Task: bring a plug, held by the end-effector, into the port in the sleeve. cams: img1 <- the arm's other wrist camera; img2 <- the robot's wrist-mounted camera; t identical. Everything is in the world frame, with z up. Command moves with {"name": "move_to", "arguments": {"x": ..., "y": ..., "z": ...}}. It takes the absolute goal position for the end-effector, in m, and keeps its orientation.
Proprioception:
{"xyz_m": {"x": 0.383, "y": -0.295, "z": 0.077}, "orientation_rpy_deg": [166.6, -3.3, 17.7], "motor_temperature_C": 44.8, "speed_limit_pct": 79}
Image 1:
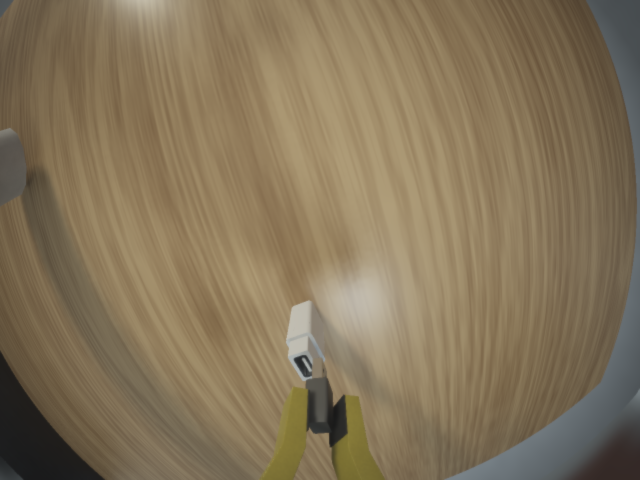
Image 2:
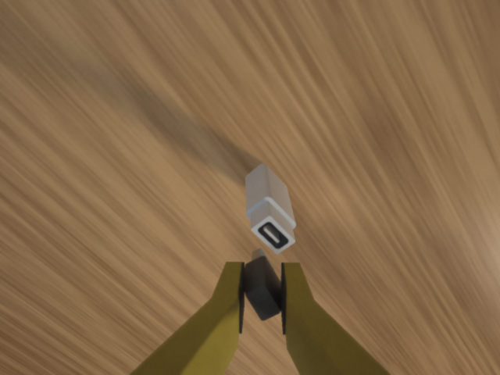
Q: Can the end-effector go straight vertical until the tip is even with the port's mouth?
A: {"name": "move_to", "arguments": {"x": 0.383, "y": -0.295, "z": 0.070}}

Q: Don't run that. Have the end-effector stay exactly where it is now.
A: {"name": "move_to", "arguments": {"x": 0.383, "y": -0.295, "z": 0.077}}
